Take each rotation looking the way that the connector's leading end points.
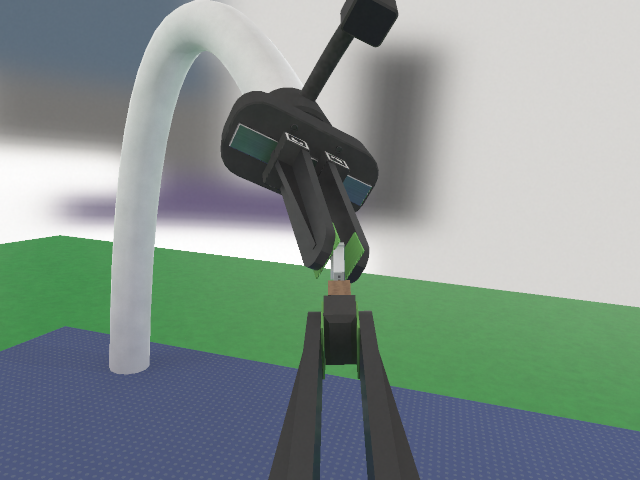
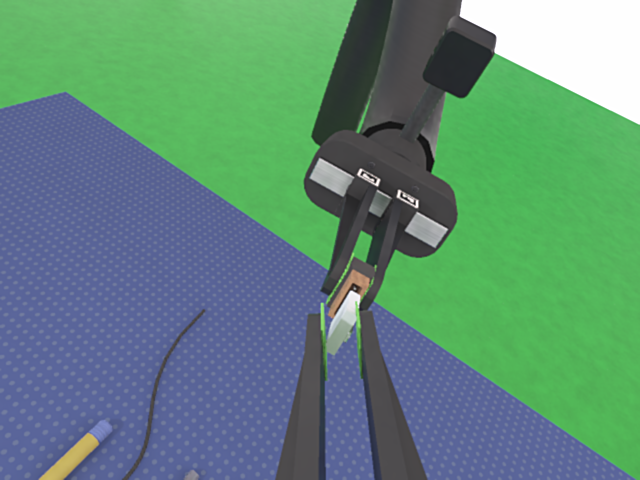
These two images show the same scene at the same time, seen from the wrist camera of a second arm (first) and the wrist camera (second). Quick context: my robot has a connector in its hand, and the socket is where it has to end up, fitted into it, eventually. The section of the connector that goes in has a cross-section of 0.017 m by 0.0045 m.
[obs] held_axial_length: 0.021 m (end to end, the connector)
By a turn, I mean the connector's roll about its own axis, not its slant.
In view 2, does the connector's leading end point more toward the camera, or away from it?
away

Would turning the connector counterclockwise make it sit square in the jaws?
yes

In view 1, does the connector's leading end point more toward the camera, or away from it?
toward
